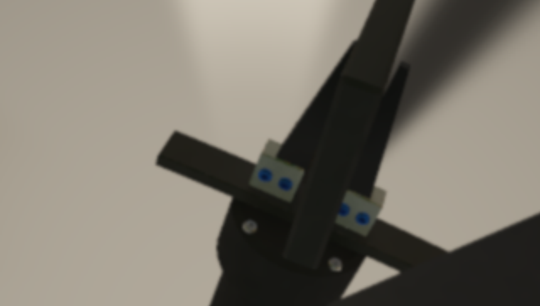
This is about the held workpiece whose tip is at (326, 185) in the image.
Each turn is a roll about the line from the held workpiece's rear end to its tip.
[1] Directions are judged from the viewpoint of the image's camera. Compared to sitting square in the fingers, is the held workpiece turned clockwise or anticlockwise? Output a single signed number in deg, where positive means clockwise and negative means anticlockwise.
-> -5
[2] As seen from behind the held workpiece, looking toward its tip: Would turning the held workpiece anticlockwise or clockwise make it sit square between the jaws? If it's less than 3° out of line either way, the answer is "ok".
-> anticlockwise
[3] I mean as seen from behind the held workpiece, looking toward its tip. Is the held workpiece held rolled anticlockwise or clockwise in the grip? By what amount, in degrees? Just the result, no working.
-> clockwise, 5°
